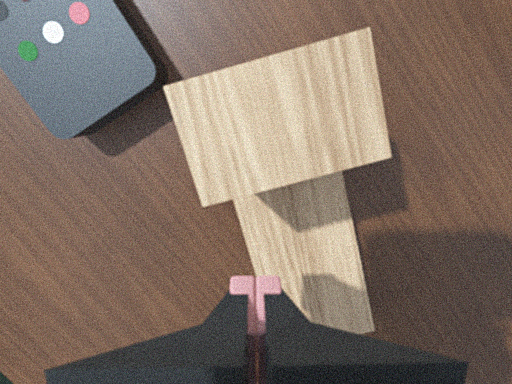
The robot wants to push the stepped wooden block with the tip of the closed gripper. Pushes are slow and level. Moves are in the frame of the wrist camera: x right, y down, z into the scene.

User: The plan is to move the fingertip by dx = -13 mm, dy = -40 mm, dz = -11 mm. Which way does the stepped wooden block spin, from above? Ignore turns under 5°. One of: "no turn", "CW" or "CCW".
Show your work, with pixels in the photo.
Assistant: The push goes from [256, 302] to [208, 166].
In the photo, it goes mostly up.
The center of mass is at [284, 167]. Projected to the push's height, it's at [296, 191].
The push's line passes left of the center of mass.
Pushing up, left of the center of mass, turns it clockwise.
Answer: CW
